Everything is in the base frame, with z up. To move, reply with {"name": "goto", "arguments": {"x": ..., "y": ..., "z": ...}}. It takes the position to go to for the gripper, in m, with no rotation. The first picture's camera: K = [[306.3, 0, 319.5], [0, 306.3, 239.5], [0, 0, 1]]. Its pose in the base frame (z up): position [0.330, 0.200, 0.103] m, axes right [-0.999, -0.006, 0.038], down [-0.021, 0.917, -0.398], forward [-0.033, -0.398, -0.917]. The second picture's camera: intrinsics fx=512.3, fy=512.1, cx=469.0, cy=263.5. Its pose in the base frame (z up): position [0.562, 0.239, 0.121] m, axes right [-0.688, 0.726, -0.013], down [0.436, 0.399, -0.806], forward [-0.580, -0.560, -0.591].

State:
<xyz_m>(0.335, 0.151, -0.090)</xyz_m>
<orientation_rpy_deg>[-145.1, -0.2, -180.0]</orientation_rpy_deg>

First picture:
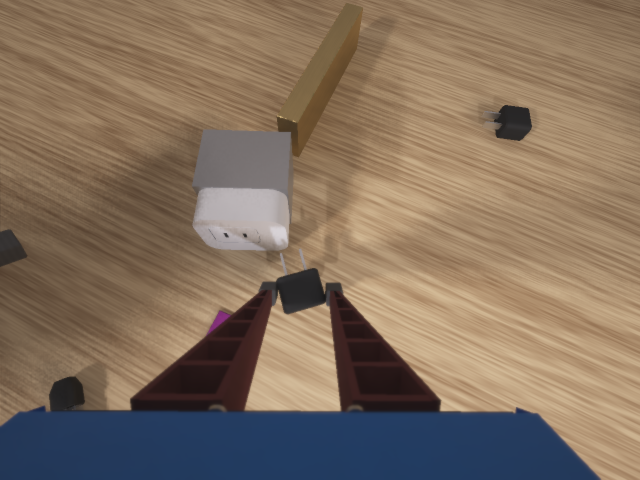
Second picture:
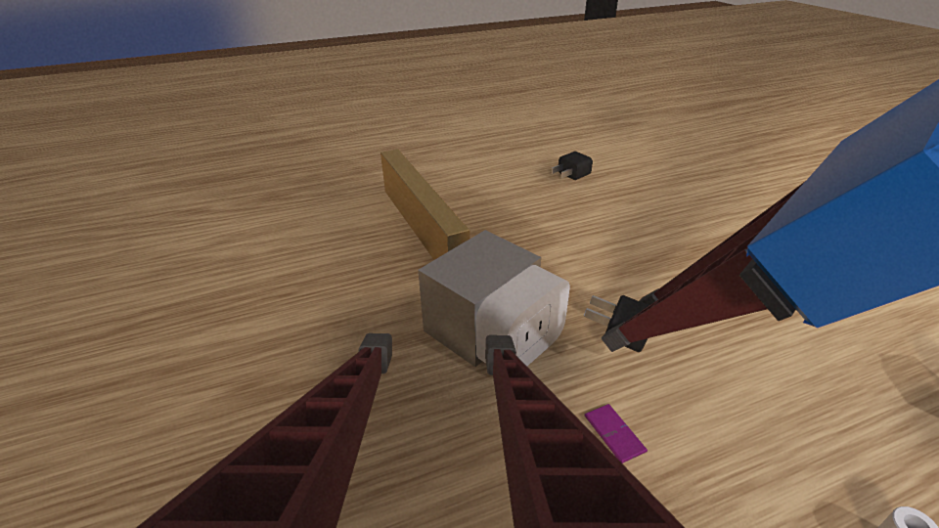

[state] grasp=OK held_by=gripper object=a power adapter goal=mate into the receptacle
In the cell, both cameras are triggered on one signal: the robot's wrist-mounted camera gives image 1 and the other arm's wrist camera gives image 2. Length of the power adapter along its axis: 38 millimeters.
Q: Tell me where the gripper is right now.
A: (0.335, 0.151, -0.090)
